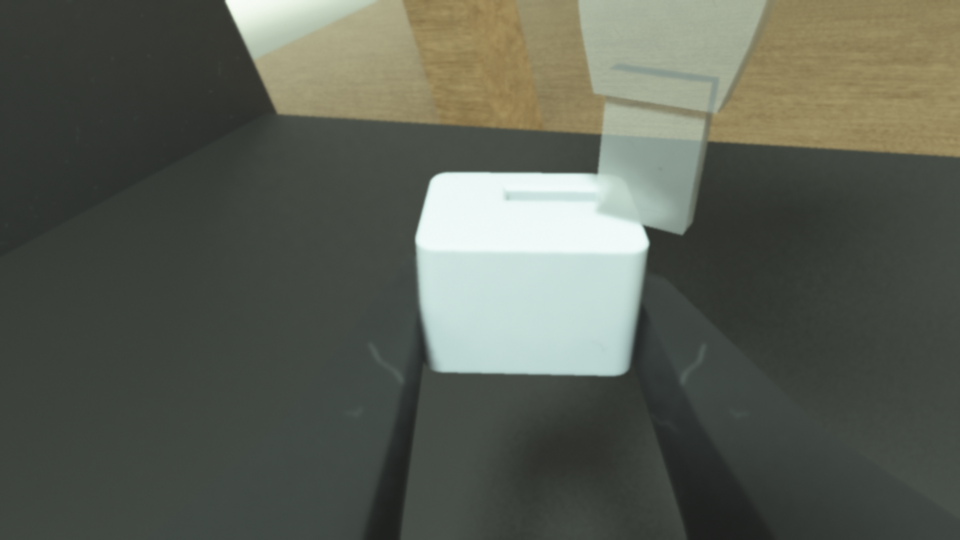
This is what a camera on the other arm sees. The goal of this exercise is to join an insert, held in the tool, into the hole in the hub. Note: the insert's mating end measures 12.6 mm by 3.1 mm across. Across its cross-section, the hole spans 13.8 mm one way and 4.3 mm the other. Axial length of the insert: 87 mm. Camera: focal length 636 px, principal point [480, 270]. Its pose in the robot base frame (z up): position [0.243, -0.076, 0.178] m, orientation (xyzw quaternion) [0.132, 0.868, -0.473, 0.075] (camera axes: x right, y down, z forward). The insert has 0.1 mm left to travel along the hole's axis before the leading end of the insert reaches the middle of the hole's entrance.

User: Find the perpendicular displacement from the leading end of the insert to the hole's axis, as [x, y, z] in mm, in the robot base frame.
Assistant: [9.3, -10.4, 2.4]
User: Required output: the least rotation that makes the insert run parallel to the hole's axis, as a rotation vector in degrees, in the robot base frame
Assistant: [0, 0, 0]
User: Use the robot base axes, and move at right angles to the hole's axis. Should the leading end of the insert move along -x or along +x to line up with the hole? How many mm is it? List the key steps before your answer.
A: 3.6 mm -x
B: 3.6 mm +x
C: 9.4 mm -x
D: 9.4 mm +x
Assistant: Move right ≈ -12.6 mm, along [-0.91, 0.35, -0.24]
Move farther from the camera ≈ 6.4 mm, along [-0.33, -0.94, -0.09]
x: -12.6 × -0.91 + 6.4 × -0.33 = 9.4 mm
Answer: D
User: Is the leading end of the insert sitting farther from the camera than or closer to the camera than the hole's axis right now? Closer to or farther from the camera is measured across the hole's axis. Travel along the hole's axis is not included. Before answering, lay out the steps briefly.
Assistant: Tip at [641, 219], hole at [553, 193]
Gap along the axis ≈ 0.1 mm
Pushed straight in, it lands at [641, 220]
Its miss has a component of 19.6 px closer to the camera
Scale that way ≈ 3.07 px/mm
Offset = 19.6 / 3.07 = 6.4 mm
Answer: closer
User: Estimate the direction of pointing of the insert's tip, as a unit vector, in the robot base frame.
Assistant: [0.25, 0.00, -0.97]
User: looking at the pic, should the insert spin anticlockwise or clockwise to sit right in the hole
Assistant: anticlockwise
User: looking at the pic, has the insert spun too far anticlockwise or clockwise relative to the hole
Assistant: clockwise
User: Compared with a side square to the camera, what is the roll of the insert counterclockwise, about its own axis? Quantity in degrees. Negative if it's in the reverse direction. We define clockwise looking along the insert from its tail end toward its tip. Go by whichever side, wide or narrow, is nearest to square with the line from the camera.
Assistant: -17
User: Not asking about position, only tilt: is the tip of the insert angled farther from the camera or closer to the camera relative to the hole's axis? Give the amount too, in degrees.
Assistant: 0°
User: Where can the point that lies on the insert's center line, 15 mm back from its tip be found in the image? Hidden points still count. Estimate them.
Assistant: [657, 110]
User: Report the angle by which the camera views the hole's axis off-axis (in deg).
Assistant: 65
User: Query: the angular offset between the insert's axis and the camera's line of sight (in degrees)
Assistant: 64
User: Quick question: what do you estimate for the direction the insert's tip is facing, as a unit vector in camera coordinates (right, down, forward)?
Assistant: [0.01, 0.85, 0.53]
